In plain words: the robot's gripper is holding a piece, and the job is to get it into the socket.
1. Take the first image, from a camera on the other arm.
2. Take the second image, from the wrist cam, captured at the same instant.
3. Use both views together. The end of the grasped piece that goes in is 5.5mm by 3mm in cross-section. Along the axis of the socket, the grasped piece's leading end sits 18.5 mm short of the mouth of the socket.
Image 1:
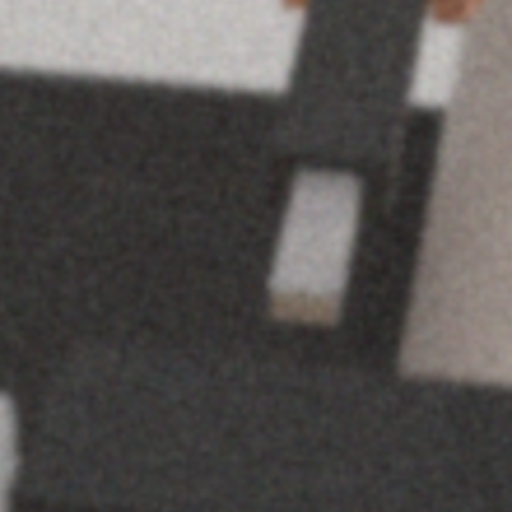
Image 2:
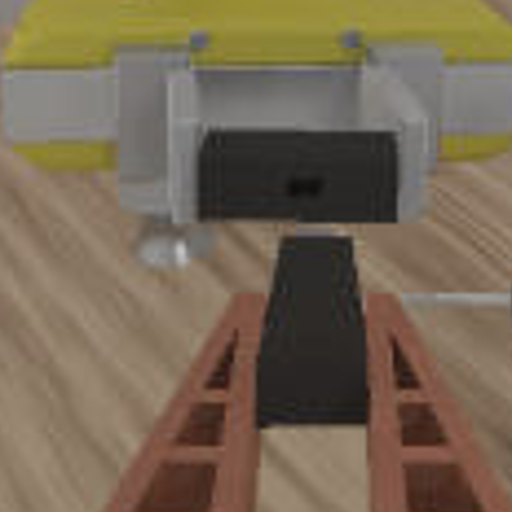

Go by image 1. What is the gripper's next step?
Swing the piece's back end 8° to the far side, pivoting on its tip. Move the piece 2 mm right and 2 mm to the near side. Then push it straight in.
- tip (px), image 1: x=302, y=306
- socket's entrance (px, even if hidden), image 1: x=302, y=420
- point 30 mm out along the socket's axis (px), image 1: x=350, y=221
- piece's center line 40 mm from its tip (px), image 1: x=359, y=49
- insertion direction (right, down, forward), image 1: [-0.13, 0.44, -0.89]
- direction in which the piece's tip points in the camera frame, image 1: [-0.13, 0.56, -0.82]
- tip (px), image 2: x=317, y=235
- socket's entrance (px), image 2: x=304, y=188
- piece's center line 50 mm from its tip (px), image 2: x=315, y=317
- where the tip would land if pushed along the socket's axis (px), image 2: x=318, y=198
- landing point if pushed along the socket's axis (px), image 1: x=267, y=438
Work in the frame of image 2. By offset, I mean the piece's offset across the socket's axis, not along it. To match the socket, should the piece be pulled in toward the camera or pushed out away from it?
Pulled in
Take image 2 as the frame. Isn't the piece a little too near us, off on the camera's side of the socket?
No
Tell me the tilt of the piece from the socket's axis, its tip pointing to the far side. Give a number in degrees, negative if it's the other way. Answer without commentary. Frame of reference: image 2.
8
